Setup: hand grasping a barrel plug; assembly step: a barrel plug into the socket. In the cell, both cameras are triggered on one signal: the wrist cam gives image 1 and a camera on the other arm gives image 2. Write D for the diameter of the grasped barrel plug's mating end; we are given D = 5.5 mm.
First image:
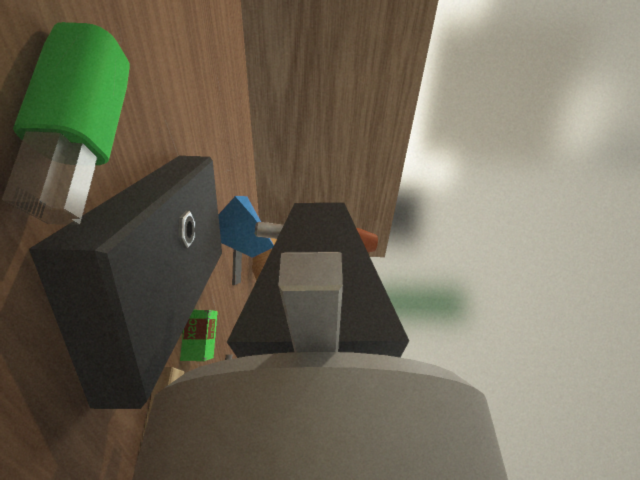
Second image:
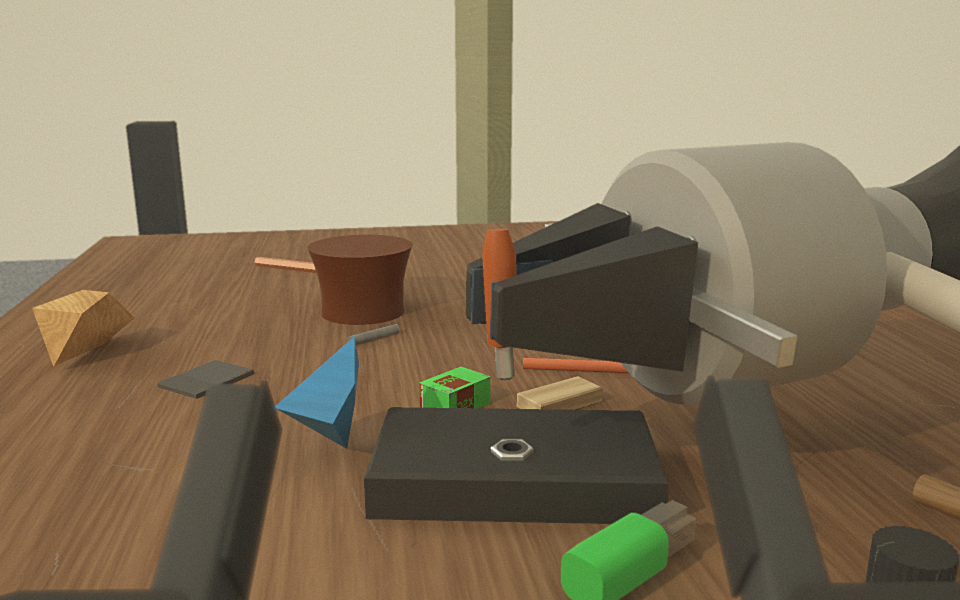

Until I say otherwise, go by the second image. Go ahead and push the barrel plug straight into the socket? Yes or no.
No. Swing the barrel plug's rear end 3 degrees right and 8 degrees towards the camera, pivoting on its tip. Move the barrel plug 2.2 mm right. Then slide it straight in.
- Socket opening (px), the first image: [189, 229]
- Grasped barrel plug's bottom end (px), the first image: [255, 228]
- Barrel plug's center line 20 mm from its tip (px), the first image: [309, 235]
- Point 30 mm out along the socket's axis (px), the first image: [274, 231]
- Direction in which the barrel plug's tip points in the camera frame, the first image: [-0.98, -0.12, -0.14]
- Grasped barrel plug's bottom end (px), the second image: [505, 378]
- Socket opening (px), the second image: [512, 447]
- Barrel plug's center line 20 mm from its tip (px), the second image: [502, 313]
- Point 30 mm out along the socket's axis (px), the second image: [513, 356]
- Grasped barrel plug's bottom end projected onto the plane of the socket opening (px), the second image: [505, 447]
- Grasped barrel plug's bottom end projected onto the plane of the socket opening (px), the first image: [191, 227]
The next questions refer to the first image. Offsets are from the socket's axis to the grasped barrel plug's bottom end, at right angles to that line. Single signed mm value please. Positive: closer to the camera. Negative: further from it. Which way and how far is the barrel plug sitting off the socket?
-2.0
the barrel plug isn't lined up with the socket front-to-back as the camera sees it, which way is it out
back, away from the camera
